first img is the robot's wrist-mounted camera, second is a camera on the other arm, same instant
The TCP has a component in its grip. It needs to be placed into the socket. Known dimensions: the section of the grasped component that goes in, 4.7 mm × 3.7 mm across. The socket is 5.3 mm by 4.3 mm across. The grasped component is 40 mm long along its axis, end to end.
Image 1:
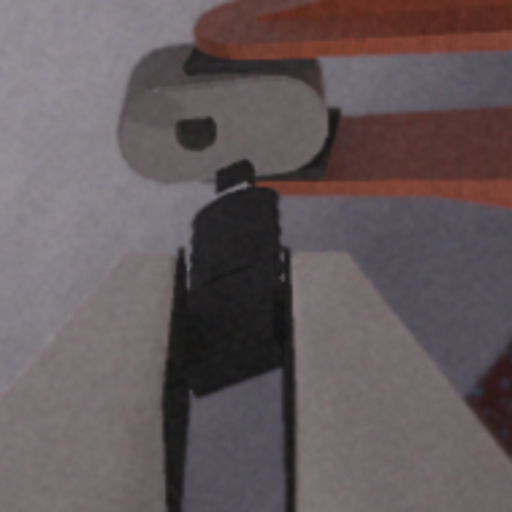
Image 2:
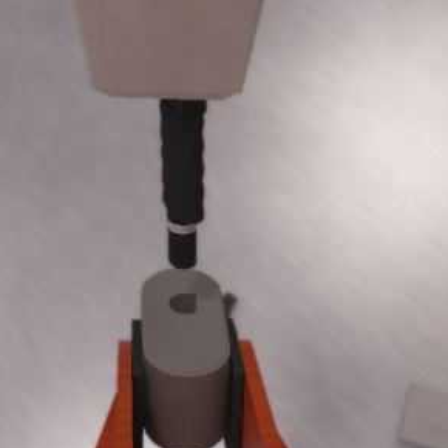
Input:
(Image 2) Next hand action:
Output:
Turn the component 19° clockwise, as seen from its tail end. Shift the component 5 mm away from the camera. Then push it straight in.
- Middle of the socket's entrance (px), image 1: (195, 131)
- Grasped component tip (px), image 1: (235, 173)
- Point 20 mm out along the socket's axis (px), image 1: (188, 201)
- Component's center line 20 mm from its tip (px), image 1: (234, 259)
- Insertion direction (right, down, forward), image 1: [0.09, -0.46, 0.88]
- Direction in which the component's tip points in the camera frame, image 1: [0.07, -0.49, 0.87]
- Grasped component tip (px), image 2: (183, 260)
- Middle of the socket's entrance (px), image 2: (185, 302)
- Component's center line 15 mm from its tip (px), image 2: (182, 172)
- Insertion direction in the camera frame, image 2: [0.02, 0.87, 0.49]
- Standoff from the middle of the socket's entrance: 12 mm
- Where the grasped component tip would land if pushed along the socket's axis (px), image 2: (182, 323)
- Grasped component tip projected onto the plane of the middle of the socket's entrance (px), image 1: (237, 133)
